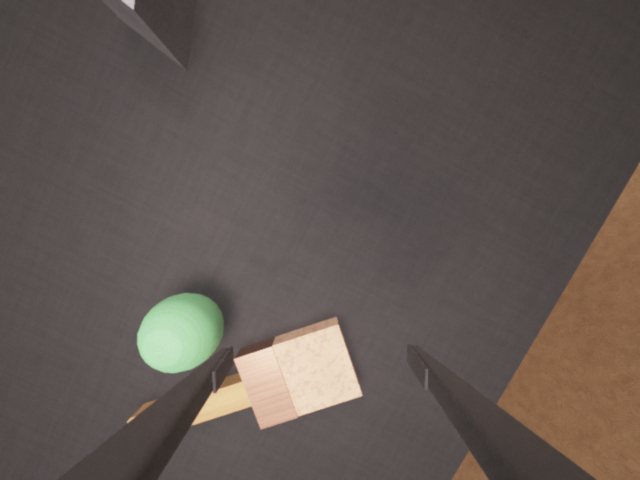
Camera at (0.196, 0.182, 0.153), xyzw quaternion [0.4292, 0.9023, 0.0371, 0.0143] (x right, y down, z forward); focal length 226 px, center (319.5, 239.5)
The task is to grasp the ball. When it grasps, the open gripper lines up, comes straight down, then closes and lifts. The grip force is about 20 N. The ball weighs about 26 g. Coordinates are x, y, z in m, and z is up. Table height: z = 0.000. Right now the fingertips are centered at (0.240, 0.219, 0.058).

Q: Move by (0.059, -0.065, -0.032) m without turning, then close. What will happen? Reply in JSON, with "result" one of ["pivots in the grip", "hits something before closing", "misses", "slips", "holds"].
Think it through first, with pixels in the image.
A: Open fingertips: (102, 331) and (234, 329)
Their height above the table: 0.026 m
Way in: clear.
The fingers overlap it by 0.018 m from their tips.
Width at the pads: 0.042 m
Once gripped, the pads press on it about 10° from head-on.
Weight: about 26 g
Center of mass: (184, 330), 0.002 m horizontally from the middle of where it's gripped
The pads can hold that.
Answer: {"result": "holds"}

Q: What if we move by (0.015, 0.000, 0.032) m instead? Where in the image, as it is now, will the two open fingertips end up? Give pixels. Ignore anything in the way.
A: (163, 454) and (414, 449)

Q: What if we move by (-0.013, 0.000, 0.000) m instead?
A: (252, 332) and (426, 330)

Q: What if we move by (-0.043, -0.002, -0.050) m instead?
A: (300, 258) and (417, 257)

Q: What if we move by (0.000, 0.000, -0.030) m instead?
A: (253, 324) and (386, 322)
